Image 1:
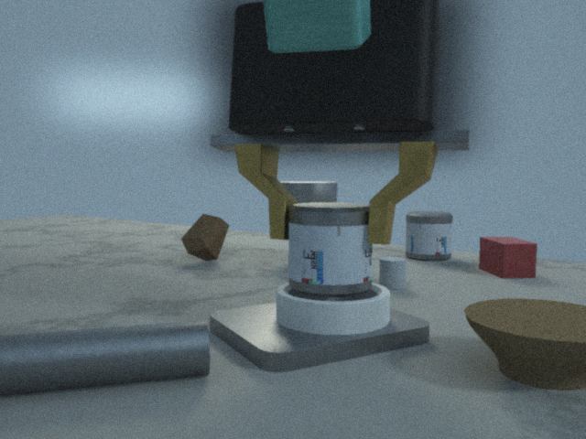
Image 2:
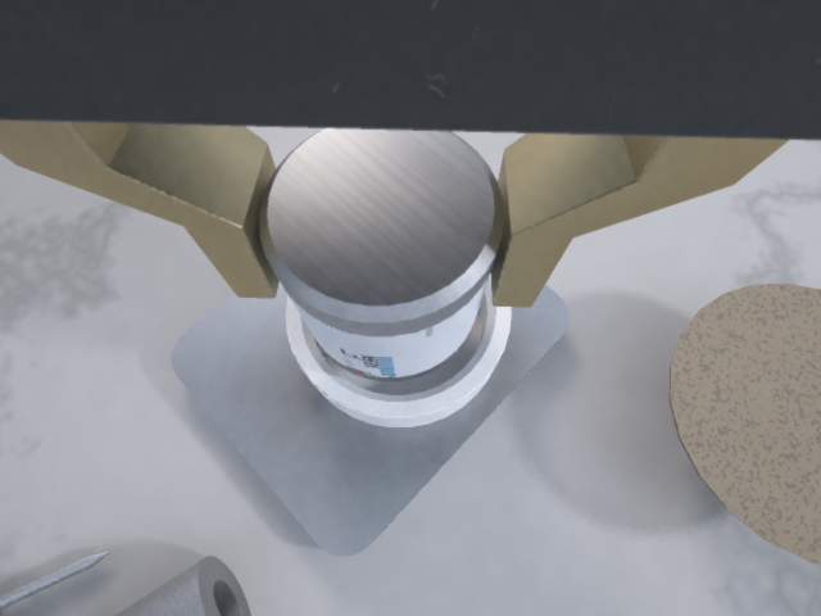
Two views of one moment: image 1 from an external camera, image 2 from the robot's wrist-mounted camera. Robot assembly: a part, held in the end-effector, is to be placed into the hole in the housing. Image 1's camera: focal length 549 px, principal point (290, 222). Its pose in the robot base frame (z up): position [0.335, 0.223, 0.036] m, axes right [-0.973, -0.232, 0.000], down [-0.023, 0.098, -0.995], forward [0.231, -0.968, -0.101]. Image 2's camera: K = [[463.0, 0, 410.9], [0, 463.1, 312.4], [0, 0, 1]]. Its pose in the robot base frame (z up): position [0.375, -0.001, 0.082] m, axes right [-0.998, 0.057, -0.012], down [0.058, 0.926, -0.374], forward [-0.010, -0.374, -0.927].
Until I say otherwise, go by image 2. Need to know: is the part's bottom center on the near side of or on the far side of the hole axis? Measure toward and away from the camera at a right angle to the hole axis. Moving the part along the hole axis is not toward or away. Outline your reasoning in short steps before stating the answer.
Image 2: bottom at (392, 302), hole at (398, 304)
Image 1: bottom at (329, 288), hole at (332, 289)
Let g be the gap along the axis, d the offset away from image 2's camera, and s the offset to the right in image 2
s ≈ -1.4 mm
In image 2 it looks 0.6 mm out along the axis: 0.39 g + 0.92 d + 0.01 s = 0.6
In image 1 it looks 0.4 mm out along the axis: 0.98 g + 0.22 d - 0.02 s = 0.4
Solving: g = 0.3 mm, d = 0.6 mm
Final answer: far side
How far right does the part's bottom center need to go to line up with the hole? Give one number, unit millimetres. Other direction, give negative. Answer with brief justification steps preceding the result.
Bottom at (392, 302), hole at (398, 304)
Gap along the axis ≈ 0.2 mm
Pushed straight in, it lands at (392, 302)
Its miss has a component of 5.4 px left
Scale that way ≈ 3.97 px/mm
Offset = 5.4 / 3.97 = 1.4 mm
Final answer: 1.4
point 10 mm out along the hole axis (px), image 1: (332, 269)
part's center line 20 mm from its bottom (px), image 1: (330, 249)
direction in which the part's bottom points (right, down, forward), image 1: [0.00, 0.99, 0.10]
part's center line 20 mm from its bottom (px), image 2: (388, 264)
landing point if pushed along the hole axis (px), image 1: (329, 289)
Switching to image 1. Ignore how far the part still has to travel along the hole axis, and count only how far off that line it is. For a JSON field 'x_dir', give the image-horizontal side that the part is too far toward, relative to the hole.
left
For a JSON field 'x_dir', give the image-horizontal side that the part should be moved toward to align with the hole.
right
